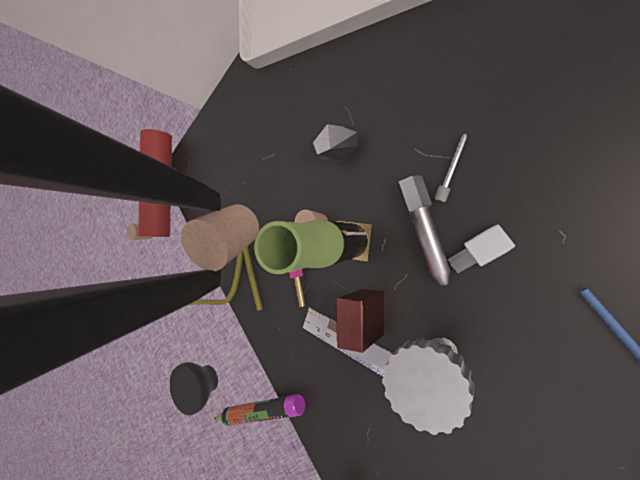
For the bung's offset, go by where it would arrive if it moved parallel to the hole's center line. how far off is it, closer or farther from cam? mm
farther, 14 mm
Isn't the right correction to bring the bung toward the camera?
Yes
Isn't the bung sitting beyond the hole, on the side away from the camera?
Yes
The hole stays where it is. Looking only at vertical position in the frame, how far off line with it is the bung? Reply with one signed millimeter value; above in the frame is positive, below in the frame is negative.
+11 mm
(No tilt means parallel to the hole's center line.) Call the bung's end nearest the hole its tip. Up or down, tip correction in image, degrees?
Down 21°
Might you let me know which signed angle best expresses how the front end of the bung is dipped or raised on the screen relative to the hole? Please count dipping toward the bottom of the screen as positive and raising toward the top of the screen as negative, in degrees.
-21°
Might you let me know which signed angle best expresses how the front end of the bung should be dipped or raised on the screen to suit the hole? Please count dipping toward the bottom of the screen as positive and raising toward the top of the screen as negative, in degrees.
+21°
